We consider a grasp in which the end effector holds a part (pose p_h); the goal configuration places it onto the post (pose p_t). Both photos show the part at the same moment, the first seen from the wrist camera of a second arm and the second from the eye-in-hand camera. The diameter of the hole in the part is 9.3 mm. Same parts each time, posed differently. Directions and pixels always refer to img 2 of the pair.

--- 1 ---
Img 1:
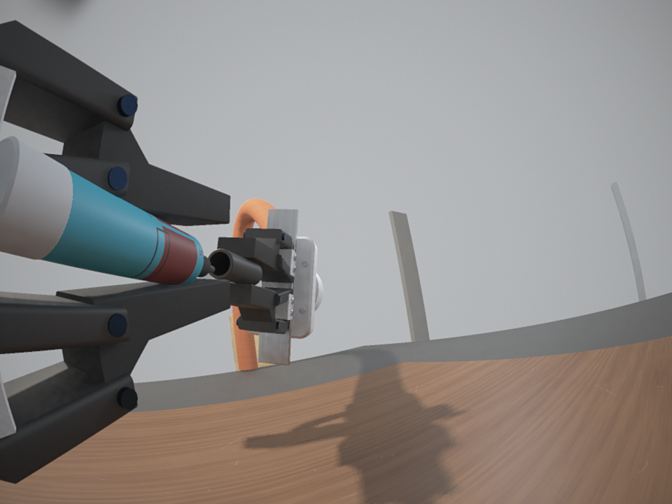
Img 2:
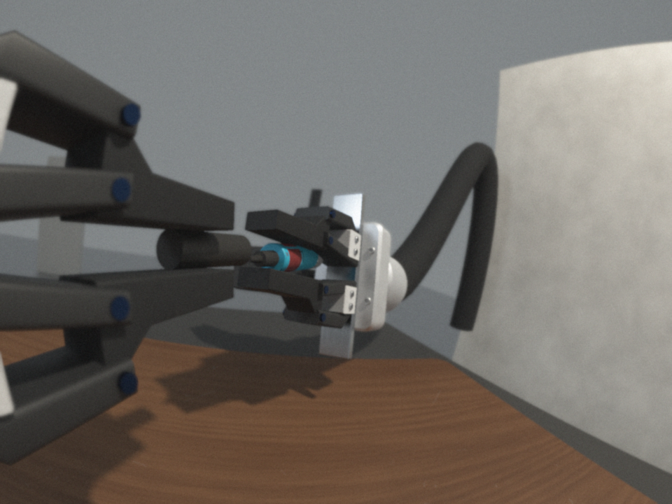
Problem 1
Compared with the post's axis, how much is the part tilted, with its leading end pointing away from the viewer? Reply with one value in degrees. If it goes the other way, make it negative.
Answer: -2
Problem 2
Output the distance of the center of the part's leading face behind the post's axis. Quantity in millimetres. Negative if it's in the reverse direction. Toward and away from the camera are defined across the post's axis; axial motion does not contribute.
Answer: -3
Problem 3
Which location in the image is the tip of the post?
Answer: (249,259)
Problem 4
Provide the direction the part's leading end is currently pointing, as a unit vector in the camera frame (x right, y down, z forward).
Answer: [0.30, 0.01, 0.96]

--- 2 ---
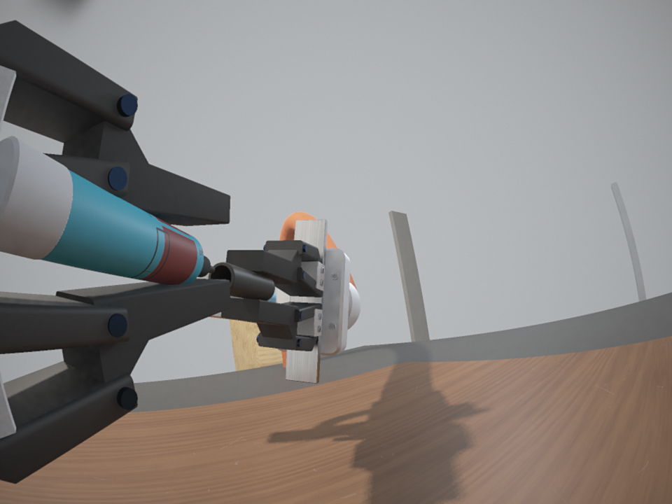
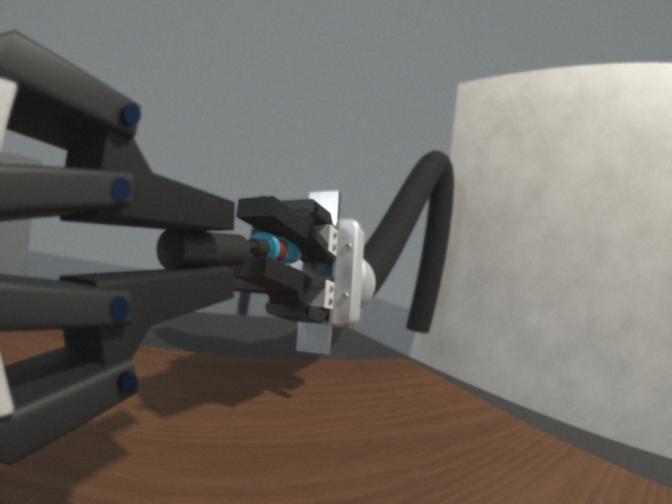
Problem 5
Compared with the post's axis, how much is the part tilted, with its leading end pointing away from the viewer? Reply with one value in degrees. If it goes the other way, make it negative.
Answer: -10
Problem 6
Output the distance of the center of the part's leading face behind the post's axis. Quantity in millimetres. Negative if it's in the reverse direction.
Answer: 1
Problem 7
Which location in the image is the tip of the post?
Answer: (245,245)
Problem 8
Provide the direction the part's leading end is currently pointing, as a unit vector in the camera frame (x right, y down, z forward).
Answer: [0.26, 0.00, 0.97]

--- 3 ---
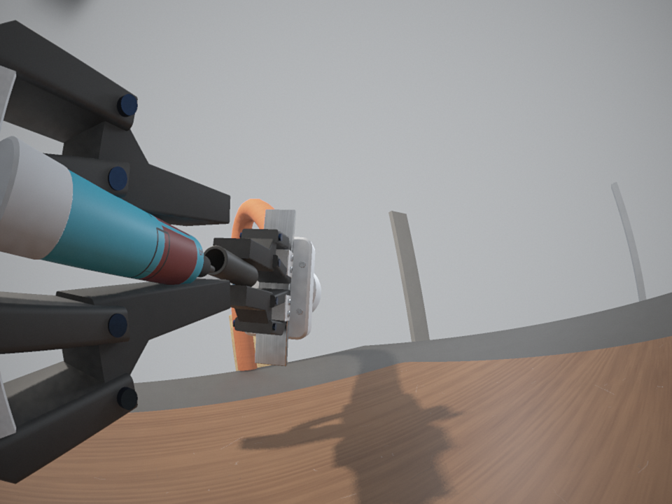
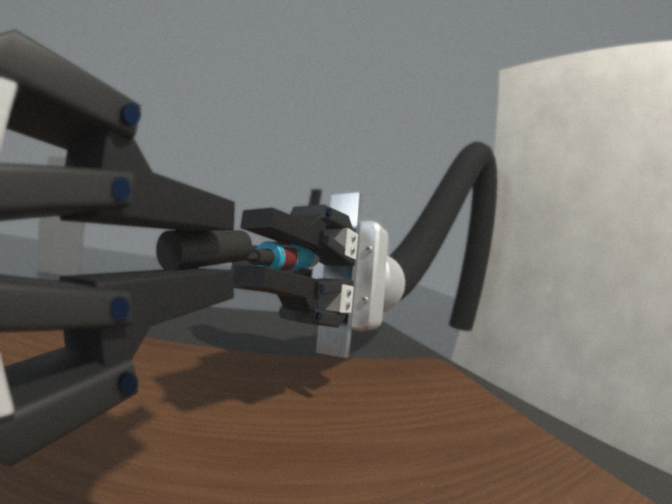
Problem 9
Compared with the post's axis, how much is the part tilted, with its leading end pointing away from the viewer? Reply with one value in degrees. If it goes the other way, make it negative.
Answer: -3
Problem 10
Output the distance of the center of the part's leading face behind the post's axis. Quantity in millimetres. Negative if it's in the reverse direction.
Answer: -5
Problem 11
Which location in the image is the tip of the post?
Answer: (244,257)
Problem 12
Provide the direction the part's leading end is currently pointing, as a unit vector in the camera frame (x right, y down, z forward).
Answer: [0.30, -0.06, 0.95]
